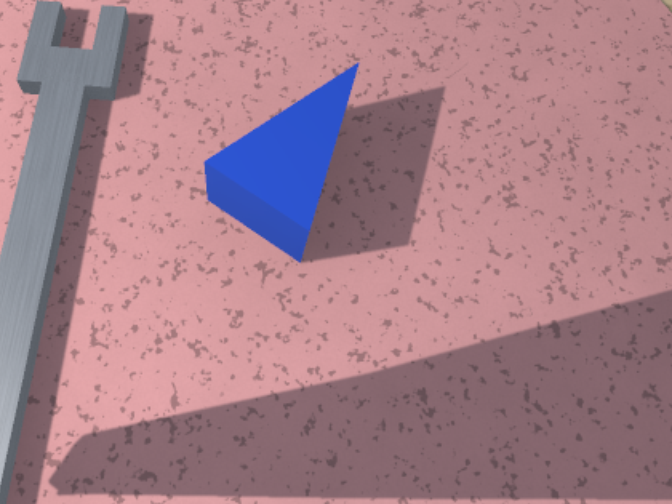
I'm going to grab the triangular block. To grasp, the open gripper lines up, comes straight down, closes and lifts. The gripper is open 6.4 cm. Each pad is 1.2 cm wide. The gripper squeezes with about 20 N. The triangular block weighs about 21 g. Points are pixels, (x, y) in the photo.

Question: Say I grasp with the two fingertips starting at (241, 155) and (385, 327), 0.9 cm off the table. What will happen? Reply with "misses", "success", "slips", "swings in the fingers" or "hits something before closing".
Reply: success
